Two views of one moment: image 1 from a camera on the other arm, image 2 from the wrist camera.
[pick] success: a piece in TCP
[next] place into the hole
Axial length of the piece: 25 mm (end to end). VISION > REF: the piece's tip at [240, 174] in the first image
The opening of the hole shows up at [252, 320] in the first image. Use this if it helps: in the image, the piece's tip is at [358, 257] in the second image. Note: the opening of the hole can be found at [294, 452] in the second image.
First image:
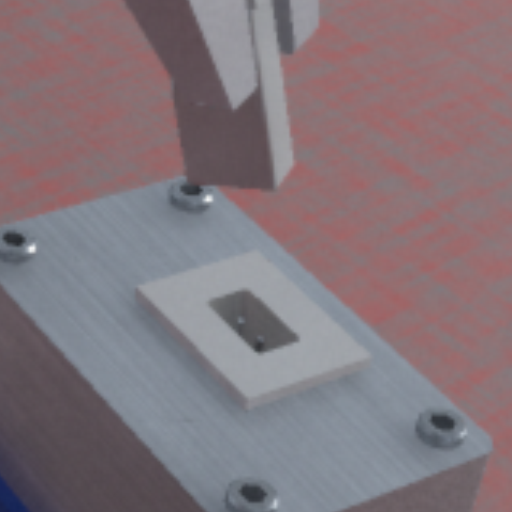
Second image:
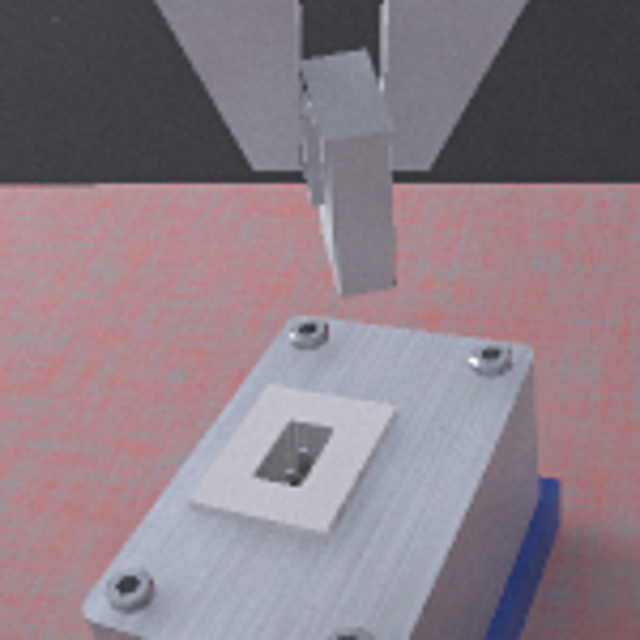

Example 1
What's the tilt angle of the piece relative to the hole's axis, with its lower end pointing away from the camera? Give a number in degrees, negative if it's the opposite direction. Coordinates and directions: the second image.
17

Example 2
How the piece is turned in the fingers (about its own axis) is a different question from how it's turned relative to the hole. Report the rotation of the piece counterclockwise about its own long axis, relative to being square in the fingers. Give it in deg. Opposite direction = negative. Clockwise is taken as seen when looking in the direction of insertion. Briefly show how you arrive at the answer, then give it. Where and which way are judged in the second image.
Across its lower end, its midline runs from [330, 263] to [386, 252]
Square in the fingers, that would run from [329, 259] to [386, 256]
So it's rolled about 11° counterclockwise
Answer: 11

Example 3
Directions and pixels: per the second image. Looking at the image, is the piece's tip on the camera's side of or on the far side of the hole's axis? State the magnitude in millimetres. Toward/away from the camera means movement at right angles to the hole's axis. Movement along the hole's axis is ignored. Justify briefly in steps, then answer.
The second image: lower end at [358, 257], hole at [294, 452]
The first image: lower end at [240, 174], hole at [252, 320]
Let g be the gap along the axis, d the offset away from the second image's camera, and s the offset to the right in the second image
s ≈ 12.4 mm
In the second image it looks 20.5 mm out along the axis: 0.75 g + 0.66 d - 0.04 s = 20.5
In the first image it looks -5.0 mm across the axis (right is positive): 0.96 d - 0.26 s = -5.0
Solving: g = 29.6 mm, d = -1.8 mm
Answer: Camera's side, 1.8 mm

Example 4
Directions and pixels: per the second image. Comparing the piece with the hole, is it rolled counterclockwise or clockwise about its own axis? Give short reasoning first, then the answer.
Across its lower end, its midline runs from [330, 263] to [386, 252]
Matched to the hole, that would run from [331, 251] to [385, 264]
So it's rolled about 33° counterclockwise
Answer: Counterclockwise
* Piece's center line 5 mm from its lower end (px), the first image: [235, 137]
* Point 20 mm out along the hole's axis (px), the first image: [279, 196]
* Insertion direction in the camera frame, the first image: [-0.10, 0.82, 0.56]
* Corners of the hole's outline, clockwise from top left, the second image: [289, 419], [336, 428], [300, 487], [251, 477]
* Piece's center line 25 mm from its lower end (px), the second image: [345, 96]
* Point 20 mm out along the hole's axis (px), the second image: [267, 334]
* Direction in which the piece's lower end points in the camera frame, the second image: [0.06, 0.65, 0.76]
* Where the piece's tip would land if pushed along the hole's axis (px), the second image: [387, 443]
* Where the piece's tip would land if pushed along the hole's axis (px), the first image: [201, 366]

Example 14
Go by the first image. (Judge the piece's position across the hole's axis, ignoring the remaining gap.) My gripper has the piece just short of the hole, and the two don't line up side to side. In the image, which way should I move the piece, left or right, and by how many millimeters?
Right, 5.1 mm

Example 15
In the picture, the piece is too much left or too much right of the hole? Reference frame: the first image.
Too much left
